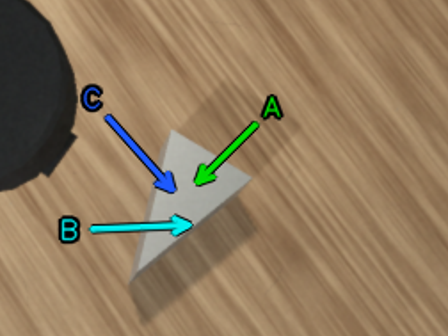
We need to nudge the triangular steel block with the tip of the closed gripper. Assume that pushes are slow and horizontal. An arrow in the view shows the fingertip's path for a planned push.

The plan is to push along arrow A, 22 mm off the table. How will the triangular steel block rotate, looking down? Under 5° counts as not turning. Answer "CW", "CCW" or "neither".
neither
